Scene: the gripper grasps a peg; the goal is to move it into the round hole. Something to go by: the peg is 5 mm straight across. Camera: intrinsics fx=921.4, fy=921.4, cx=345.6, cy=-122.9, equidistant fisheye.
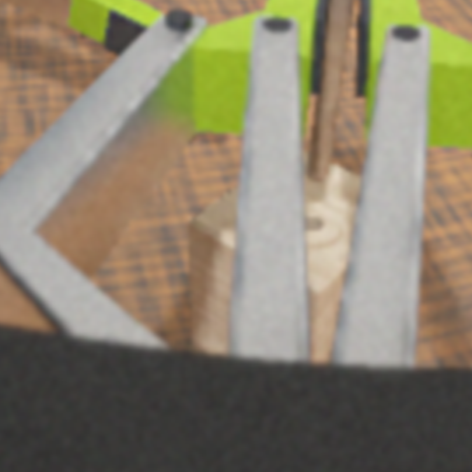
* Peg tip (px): (315, 179)
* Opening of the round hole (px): (312, 221)
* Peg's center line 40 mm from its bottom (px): (338, 23)
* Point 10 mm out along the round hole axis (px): (313, 188)
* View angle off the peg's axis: 52°
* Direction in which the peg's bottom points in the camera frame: [-0.13, 0.94, 0.33]
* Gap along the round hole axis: 12.0 mm
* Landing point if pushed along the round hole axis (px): (313, 219)
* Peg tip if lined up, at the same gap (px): (314, 181)

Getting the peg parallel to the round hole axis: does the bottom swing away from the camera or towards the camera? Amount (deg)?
0°

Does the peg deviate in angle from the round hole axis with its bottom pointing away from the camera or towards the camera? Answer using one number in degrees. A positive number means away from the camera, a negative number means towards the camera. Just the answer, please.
0

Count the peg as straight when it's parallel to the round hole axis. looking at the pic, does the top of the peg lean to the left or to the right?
right
